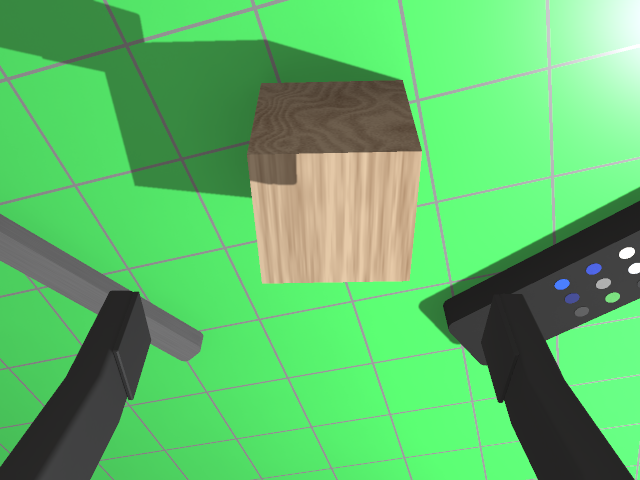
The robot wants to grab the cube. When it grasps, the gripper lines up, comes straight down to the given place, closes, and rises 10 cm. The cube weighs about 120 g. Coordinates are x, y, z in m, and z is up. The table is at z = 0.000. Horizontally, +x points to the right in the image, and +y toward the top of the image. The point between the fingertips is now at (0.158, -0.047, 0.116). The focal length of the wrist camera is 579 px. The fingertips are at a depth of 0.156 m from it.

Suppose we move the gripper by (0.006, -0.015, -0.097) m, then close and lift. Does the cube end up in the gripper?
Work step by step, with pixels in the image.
Open fingertips: (222, 173) and (442, 175)
Their height above the table: 0.019 m
Way in: clear.
The fingers overlap it by 0.039 m from their tips.
Width at the pads: 0.058 m
Once gripped, the pads press on it head-on.
Weight: about 120 g
Center of mass: (333, 179), 0.004 m horizontally from the middle of where it's gripped
The pads can hold that.
Answer: Yes.

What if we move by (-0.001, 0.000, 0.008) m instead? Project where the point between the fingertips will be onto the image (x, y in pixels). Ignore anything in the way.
(313, 339)

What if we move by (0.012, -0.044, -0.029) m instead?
(350, 344)
